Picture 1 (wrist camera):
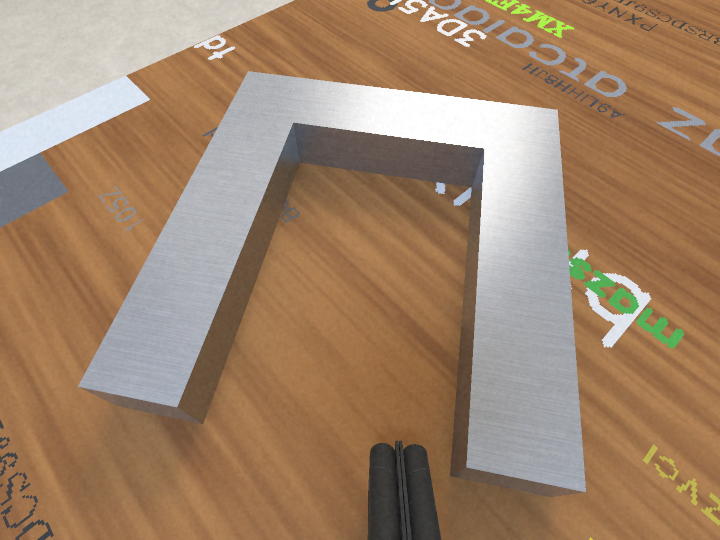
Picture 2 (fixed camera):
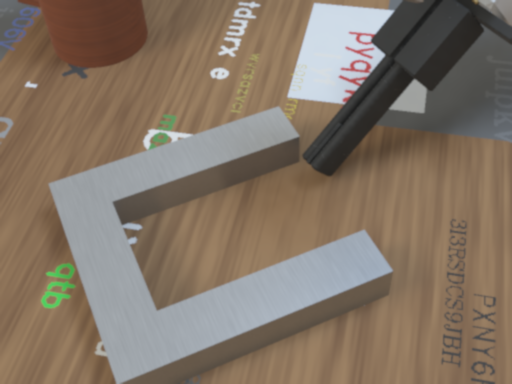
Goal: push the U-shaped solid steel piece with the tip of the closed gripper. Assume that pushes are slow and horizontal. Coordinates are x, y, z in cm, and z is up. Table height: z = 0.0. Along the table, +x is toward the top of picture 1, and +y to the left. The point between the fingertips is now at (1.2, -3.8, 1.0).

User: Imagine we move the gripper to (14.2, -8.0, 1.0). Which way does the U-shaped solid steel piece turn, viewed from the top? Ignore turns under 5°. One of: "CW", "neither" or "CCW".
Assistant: CCW

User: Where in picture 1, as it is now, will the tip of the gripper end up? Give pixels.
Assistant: (479, 139)

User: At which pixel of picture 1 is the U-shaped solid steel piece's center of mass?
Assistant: (372, 212)

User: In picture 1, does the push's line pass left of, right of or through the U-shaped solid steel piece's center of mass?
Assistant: Right of it
